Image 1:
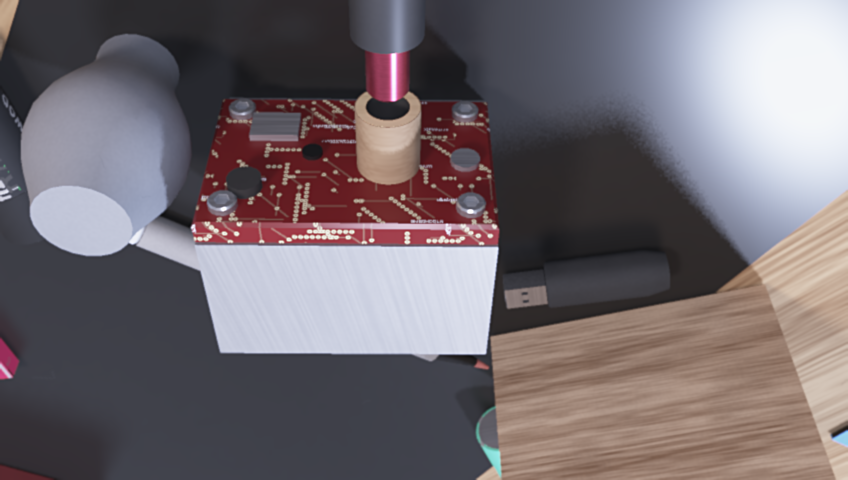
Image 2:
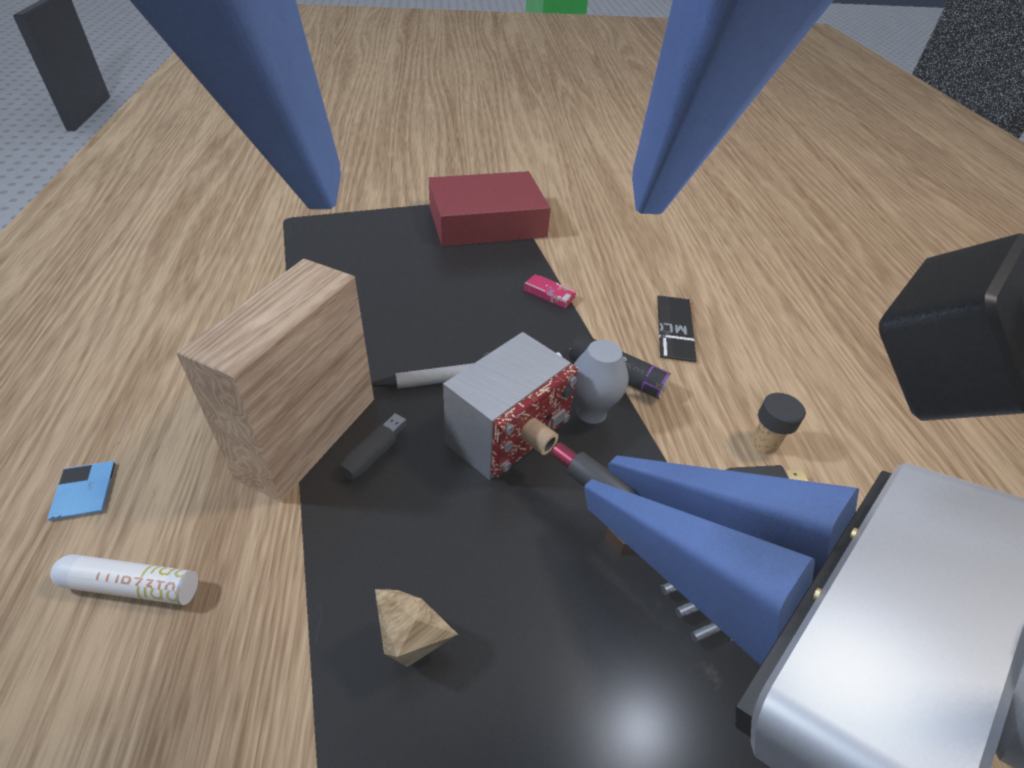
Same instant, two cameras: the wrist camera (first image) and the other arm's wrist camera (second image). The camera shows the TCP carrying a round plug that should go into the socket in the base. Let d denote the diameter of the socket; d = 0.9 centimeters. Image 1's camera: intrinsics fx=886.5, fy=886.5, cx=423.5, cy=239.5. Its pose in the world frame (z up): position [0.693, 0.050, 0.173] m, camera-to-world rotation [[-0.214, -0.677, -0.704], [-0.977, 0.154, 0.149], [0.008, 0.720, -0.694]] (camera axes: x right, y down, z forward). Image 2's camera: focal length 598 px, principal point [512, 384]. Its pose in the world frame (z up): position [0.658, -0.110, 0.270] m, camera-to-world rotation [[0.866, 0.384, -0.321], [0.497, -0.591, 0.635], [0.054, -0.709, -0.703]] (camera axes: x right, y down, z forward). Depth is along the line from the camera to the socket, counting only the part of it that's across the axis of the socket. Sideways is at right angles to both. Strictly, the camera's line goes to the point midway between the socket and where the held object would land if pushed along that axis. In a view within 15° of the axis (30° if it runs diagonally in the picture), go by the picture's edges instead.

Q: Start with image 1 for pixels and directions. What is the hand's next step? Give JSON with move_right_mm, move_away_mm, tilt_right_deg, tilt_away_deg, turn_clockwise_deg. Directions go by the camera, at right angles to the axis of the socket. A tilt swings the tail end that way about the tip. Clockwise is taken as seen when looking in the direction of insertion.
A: {"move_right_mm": 0.0, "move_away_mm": 0.0, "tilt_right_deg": 0, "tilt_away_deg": 0, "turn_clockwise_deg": 0}
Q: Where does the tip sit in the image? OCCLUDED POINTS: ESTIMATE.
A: [387, 93]
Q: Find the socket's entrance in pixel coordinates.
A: [387, 106]
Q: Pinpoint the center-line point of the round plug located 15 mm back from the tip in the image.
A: [387, 27]
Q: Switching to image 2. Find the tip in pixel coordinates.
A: [554, 447]
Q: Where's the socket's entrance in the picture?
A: [549, 444]
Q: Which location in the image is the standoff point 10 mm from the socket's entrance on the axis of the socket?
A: [564, 455]
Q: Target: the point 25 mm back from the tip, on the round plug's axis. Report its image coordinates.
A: [592, 475]
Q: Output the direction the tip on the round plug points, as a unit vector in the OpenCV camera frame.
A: [-0.72, -0.51, 0.47]
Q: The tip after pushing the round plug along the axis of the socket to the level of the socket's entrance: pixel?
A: [549, 444]
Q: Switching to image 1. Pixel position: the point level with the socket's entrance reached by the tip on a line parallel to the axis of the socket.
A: [387, 106]
